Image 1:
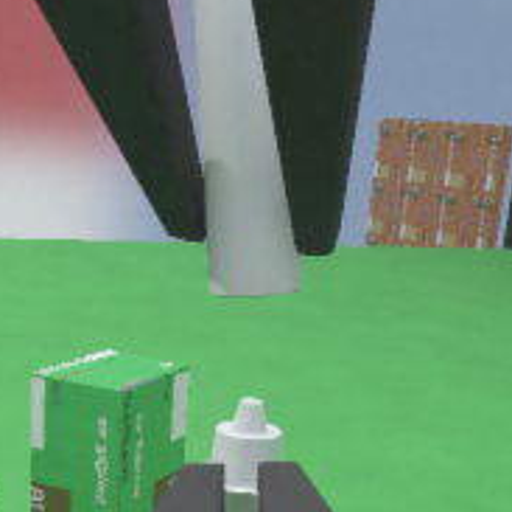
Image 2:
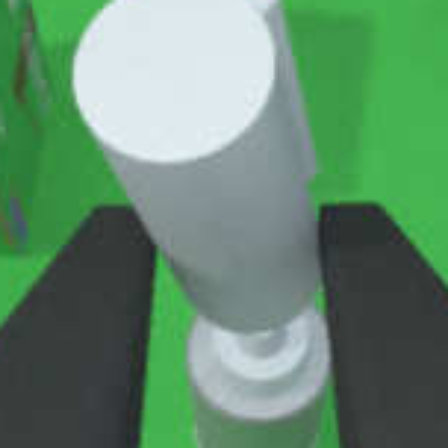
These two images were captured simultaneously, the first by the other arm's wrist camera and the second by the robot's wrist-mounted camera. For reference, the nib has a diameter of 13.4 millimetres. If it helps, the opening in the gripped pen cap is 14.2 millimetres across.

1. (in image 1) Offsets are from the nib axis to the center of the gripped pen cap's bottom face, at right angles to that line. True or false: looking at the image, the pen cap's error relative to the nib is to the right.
False
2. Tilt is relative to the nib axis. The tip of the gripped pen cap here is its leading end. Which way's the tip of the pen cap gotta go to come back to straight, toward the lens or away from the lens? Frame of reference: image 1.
Away
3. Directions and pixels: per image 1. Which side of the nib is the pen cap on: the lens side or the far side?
the far side
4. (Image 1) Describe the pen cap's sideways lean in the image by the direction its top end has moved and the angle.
Left, 7°
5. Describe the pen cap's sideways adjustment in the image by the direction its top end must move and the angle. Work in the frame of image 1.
Right, 7°
